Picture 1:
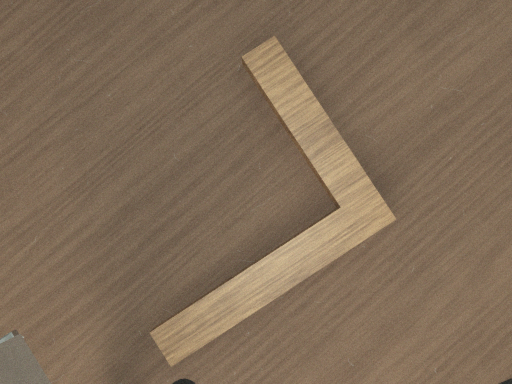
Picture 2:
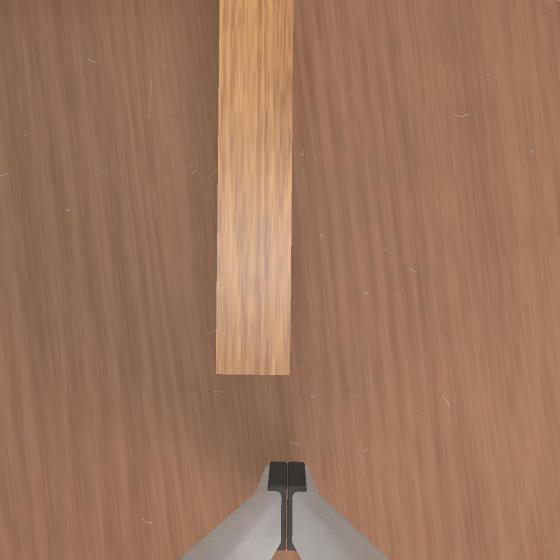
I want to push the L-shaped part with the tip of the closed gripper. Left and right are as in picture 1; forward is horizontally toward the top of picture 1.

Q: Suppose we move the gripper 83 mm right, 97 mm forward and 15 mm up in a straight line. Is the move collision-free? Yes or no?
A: No
